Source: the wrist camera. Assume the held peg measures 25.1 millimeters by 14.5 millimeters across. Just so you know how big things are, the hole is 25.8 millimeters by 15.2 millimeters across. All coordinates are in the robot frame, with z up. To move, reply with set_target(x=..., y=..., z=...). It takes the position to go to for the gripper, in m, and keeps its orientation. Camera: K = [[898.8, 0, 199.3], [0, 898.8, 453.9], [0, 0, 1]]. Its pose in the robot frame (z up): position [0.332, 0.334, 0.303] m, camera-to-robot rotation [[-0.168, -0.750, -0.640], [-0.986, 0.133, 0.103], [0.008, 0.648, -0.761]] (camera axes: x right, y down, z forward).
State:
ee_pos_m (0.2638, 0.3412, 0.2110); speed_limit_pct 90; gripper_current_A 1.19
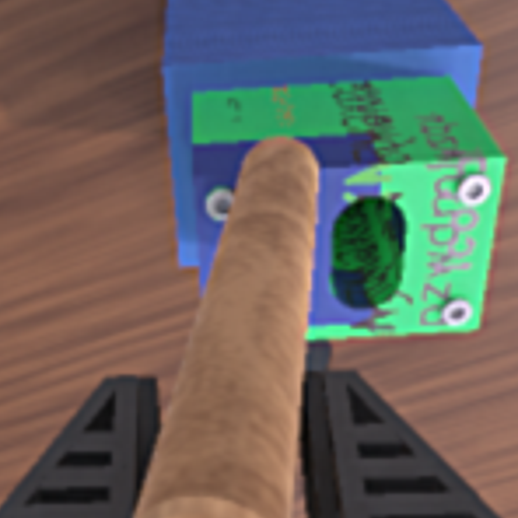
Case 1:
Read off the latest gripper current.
1.19 A
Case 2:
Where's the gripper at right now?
(0.2638, 0.3412, 0.2110)
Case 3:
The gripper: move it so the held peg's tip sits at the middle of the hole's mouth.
set_target(x=0.2483, y=0.3247, z=0.2093)
